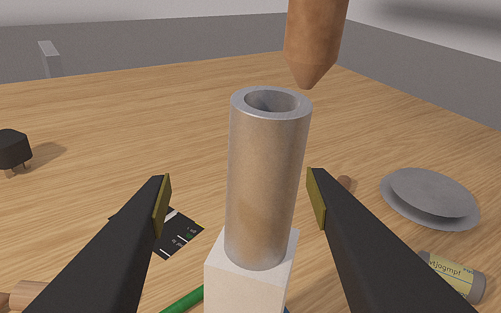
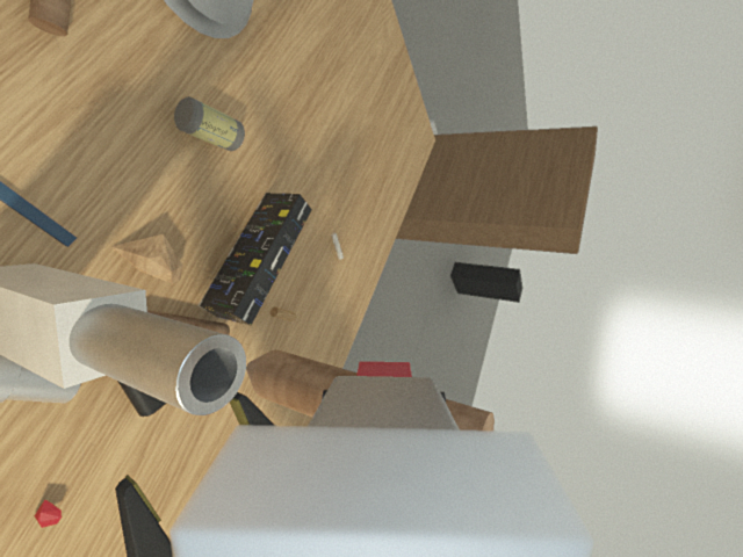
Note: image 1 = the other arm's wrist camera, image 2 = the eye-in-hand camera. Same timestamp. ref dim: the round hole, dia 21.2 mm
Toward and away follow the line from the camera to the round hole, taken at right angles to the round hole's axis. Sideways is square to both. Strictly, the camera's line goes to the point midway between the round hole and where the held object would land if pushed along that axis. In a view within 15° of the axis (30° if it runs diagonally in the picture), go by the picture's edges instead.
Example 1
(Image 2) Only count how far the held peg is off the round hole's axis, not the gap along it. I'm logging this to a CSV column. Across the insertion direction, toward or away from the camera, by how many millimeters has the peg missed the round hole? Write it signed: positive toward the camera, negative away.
-9

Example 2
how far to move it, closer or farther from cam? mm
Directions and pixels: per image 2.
closer, 9 mm

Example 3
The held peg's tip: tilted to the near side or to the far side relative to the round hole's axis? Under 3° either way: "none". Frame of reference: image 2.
none

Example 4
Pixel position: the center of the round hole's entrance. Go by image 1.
(271, 100)

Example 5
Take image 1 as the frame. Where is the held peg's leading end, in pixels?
(305, 87)

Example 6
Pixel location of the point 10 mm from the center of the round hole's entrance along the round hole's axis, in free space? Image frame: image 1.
(274, 74)

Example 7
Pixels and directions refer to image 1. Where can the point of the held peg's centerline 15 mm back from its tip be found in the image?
(311, 45)

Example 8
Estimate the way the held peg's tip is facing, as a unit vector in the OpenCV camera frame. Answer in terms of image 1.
[-0.06, 0.84, 0.53]

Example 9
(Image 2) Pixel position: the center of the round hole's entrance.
(215, 374)

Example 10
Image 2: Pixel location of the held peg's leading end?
(251, 366)

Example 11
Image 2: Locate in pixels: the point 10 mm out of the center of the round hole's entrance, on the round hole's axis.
(232, 381)

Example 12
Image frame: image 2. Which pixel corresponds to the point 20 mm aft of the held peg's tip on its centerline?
(288, 379)

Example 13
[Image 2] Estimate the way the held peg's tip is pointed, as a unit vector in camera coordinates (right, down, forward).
[-0.87, -0.13, 0.48]

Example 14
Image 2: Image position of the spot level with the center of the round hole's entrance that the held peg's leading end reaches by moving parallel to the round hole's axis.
(239, 362)

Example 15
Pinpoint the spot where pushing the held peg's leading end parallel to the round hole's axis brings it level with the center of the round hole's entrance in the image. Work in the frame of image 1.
(302, 105)

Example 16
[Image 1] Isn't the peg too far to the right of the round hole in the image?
Yes

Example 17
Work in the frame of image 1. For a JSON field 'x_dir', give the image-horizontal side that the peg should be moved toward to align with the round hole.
left
